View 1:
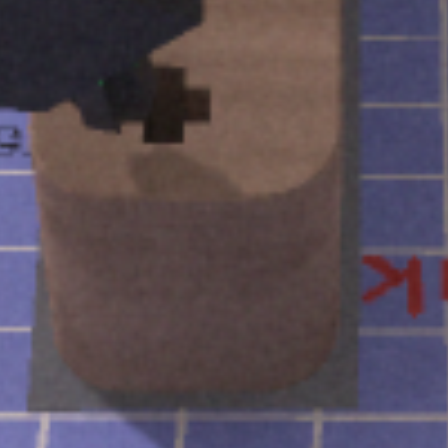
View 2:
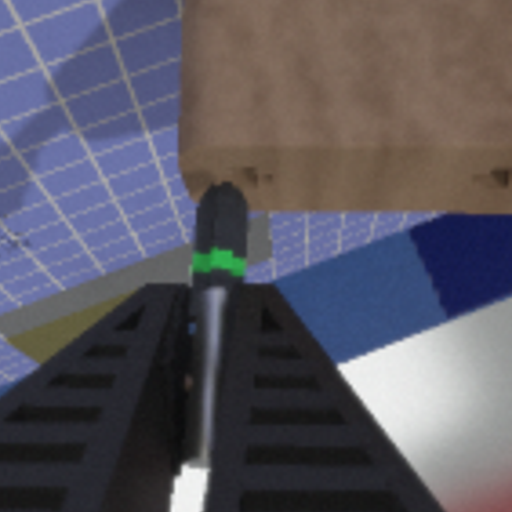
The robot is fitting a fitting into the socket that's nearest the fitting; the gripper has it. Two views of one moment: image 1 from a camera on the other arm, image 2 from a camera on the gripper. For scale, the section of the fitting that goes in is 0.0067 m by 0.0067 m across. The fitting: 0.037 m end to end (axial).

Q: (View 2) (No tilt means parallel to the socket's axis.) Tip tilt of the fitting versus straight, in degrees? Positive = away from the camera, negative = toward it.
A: +5°

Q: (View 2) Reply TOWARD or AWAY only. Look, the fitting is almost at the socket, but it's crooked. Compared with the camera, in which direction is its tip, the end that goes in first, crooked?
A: AWAY

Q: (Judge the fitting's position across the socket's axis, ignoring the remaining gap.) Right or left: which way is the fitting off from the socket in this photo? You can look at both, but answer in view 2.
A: It's off to the left.

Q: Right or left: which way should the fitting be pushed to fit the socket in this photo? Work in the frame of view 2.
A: It should be pushed to the right.

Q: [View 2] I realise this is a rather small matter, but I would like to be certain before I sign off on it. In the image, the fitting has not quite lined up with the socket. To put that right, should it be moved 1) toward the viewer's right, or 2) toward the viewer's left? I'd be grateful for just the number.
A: 1

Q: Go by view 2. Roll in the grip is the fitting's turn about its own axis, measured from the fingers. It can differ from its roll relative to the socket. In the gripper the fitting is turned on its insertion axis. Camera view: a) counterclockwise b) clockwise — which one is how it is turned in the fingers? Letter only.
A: b

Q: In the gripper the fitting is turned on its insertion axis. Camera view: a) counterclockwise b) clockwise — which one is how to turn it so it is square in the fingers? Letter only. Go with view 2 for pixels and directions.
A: a

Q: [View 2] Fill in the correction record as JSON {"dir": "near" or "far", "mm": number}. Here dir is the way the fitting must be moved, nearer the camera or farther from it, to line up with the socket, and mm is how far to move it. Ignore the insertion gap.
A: {"dir": "far", "mm": 3.3}

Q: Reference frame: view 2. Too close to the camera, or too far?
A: Too close.

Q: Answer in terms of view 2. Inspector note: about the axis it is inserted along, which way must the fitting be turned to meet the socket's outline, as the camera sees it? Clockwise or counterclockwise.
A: counterclockwise

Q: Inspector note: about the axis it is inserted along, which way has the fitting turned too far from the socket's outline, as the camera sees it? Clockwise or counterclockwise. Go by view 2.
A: clockwise

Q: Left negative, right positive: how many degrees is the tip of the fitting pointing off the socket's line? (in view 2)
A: 3°
